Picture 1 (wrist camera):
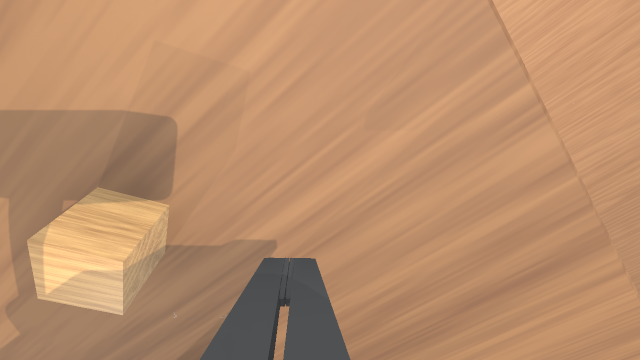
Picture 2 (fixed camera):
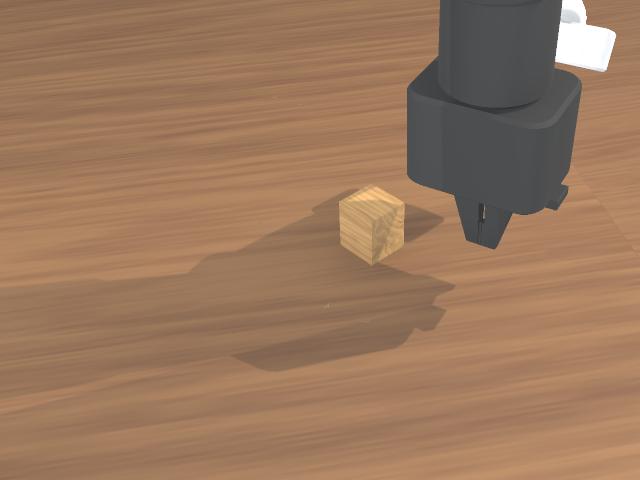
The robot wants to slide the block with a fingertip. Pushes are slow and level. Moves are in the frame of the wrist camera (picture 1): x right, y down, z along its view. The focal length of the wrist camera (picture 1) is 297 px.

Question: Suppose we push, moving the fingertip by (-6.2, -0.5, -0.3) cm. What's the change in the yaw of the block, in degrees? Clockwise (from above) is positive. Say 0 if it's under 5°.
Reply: -32

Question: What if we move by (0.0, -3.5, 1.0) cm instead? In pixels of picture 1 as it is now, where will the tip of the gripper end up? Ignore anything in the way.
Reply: (292, 166)
